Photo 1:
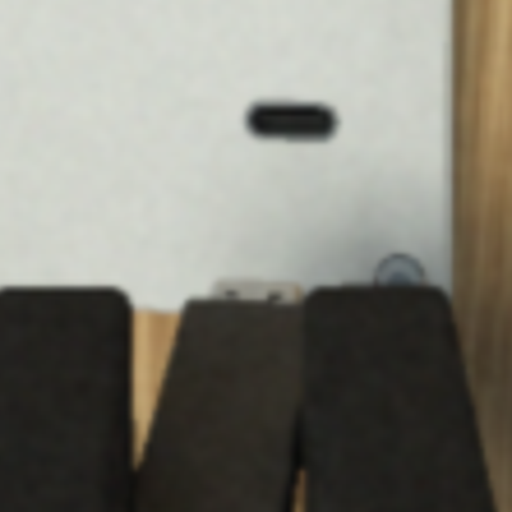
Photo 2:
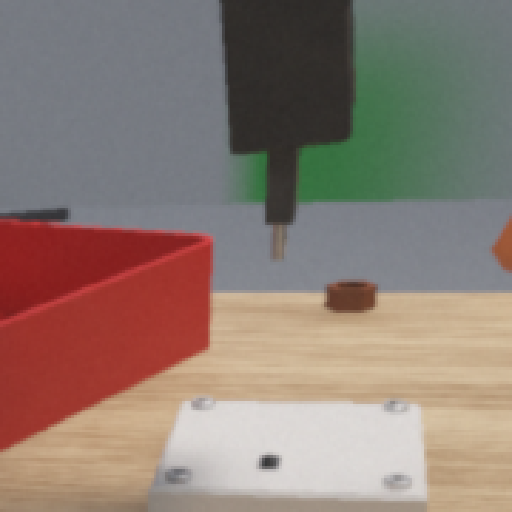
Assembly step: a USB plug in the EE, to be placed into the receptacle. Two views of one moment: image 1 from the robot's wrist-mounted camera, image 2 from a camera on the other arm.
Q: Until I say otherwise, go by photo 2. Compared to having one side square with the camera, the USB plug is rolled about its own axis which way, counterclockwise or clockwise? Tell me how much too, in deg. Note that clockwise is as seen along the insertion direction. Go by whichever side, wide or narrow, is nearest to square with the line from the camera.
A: Unclear from this view: probably between 17° clockwise and 14° counterclockwise. A closer look or another angle would help.
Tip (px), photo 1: (257, 292)
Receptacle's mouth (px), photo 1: (291, 121)
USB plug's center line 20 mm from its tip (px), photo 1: (234, 404)
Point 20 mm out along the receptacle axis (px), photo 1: (276, 193)
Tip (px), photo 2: (278, 256)
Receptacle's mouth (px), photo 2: (269, 462)
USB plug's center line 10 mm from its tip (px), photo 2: (281, 203)
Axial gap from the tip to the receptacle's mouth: 42.2 mm
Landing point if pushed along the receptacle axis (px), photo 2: (268, 462)
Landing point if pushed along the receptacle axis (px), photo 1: (291, 121)
